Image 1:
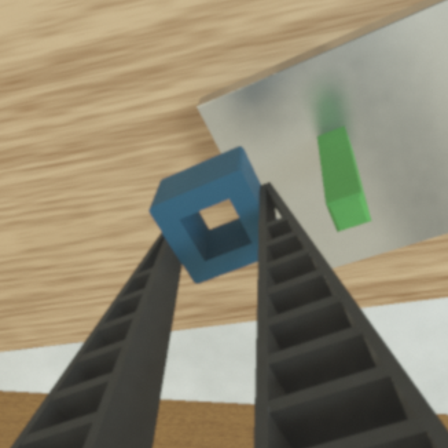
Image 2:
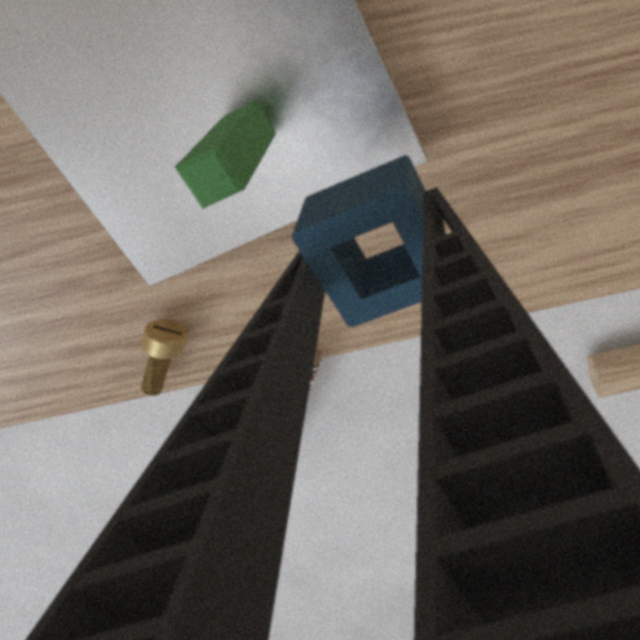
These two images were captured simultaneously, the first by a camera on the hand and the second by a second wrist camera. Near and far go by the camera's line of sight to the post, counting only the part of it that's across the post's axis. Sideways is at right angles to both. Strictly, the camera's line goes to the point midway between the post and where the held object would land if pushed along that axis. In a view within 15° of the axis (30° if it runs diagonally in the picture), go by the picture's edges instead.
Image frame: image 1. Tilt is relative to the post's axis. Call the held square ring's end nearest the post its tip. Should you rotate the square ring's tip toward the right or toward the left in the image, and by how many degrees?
Toward the right, 3°
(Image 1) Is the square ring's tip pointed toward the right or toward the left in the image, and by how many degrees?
Toward the left, 3°
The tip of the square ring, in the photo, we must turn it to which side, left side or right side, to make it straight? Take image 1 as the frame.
right
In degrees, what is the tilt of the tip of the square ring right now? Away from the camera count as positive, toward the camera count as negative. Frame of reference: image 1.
+5°
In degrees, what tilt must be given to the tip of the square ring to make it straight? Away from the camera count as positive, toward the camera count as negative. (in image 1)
-5°
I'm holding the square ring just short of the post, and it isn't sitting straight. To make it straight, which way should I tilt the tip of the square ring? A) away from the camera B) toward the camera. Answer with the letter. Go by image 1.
B
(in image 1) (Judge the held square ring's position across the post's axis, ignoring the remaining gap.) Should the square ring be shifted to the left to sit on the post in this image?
No
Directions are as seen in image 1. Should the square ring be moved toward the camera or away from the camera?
away from the camera
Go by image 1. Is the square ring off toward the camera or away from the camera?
toward the camera
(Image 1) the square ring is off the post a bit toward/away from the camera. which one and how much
toward, 10.3 mm
